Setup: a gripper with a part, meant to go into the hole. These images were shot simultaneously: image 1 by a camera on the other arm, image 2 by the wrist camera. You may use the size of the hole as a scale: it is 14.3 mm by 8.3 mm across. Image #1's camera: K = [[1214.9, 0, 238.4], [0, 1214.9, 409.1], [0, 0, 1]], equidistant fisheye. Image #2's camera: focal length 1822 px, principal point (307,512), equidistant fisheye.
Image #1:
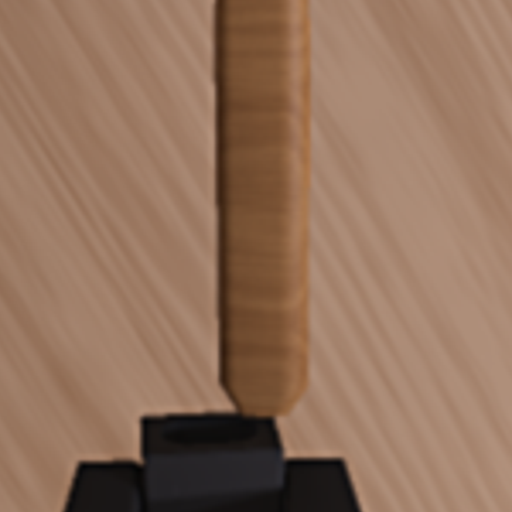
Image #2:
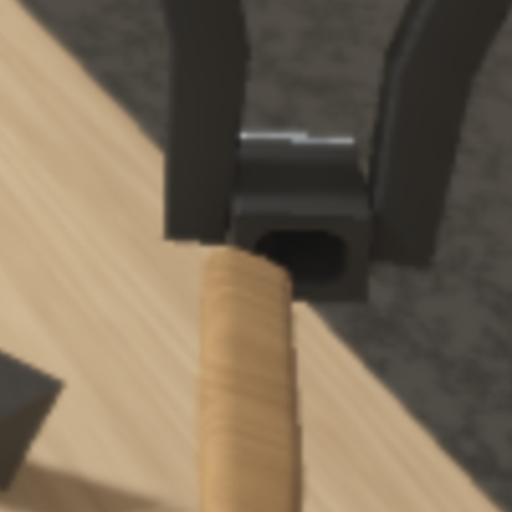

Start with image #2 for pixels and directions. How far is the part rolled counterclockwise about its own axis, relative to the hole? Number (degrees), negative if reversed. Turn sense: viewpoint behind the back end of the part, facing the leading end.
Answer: -20.6
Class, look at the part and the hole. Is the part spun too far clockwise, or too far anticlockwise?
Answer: clockwise
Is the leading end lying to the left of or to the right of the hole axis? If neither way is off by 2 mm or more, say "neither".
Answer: Left
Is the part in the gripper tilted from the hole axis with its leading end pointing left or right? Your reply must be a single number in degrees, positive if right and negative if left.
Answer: 0.8
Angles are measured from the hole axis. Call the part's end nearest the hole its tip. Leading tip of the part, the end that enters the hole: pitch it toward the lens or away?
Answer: Away
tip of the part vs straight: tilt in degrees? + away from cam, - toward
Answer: -4.5°
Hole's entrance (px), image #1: (209,430)
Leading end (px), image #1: (263,411)
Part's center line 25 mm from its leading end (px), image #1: (262,238)
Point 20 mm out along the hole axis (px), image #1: (207,297)
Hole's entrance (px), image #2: (301,257)
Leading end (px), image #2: (246,267)
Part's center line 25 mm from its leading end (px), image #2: (248,349)
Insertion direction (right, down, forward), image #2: [-0.05, -0.47, 0.88]
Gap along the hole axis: 2.3 mm
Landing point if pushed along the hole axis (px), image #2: (246,261)
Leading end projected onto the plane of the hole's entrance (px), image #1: (263,425)
